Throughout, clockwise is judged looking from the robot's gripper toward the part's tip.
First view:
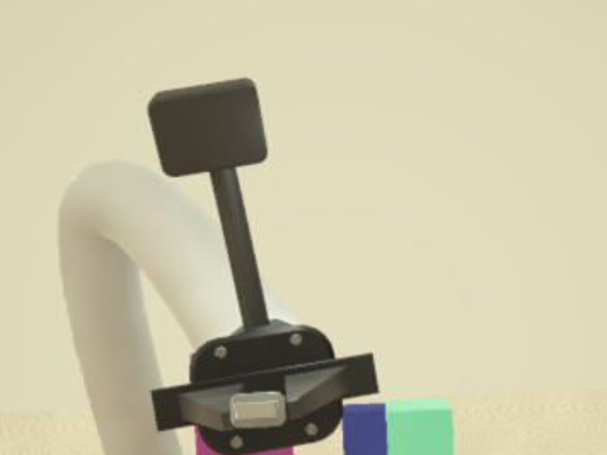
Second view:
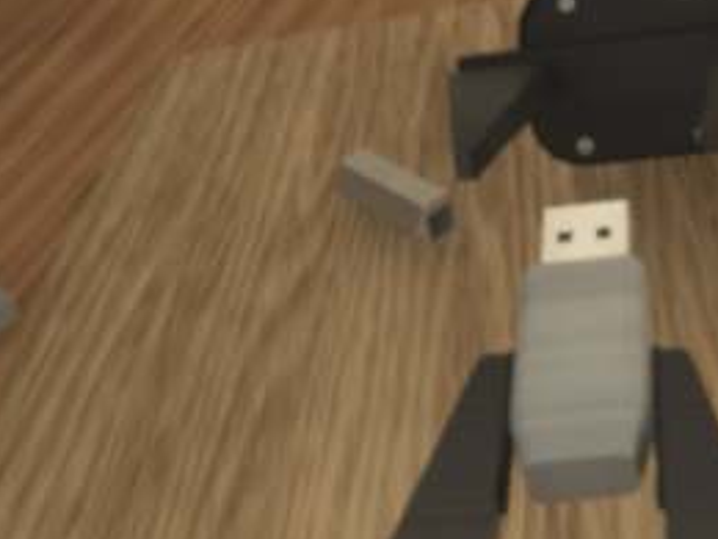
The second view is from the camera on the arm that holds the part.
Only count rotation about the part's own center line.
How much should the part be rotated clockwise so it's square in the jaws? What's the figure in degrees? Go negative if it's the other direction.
7
